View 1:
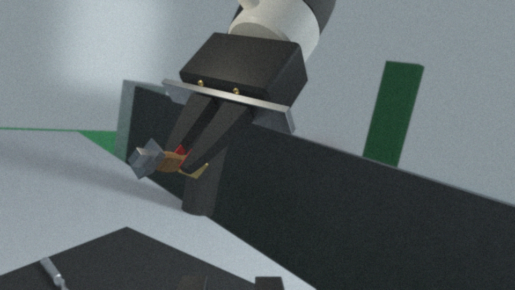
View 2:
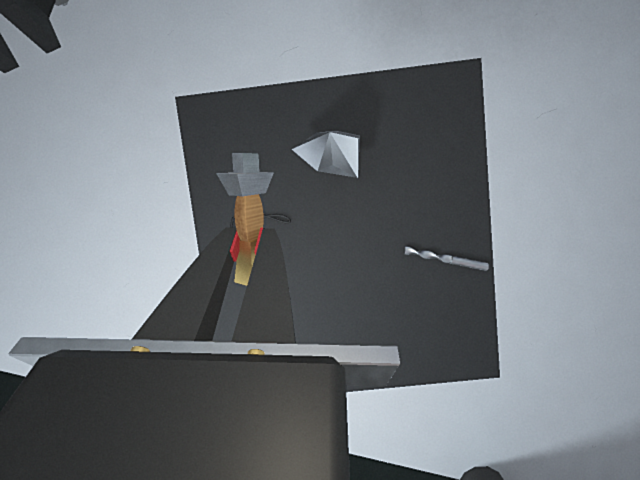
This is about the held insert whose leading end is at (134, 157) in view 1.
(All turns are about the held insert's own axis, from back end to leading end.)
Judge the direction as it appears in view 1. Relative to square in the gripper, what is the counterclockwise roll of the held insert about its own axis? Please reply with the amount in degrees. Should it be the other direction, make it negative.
-27
